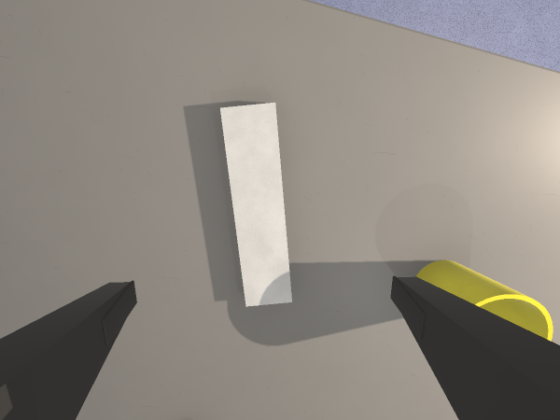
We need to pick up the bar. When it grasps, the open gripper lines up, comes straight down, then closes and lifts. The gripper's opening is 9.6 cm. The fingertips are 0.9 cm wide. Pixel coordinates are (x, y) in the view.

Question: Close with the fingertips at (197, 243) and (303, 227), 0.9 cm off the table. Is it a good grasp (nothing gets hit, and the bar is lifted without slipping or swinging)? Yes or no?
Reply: Yes
